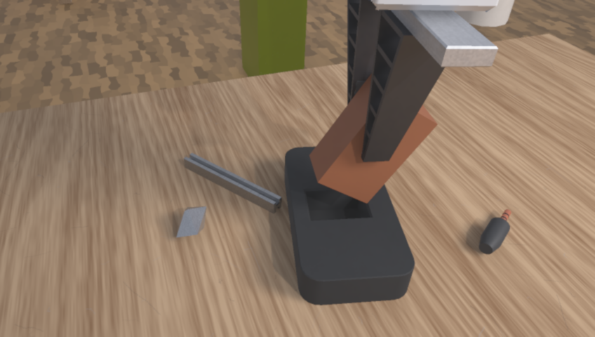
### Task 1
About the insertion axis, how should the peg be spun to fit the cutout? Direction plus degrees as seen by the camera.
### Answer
CW 3°
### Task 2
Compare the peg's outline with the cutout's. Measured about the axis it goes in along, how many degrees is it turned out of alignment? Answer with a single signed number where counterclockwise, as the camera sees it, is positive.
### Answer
+3 degrees
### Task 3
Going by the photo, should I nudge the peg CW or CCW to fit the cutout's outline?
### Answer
Nudge it 3° CW.
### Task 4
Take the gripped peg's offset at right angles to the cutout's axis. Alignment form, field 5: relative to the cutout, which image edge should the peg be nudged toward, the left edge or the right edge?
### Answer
Right edge
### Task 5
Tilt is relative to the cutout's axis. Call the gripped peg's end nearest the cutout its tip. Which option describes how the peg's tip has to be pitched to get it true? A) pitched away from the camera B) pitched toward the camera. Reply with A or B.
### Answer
A
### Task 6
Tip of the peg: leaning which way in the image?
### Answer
Left
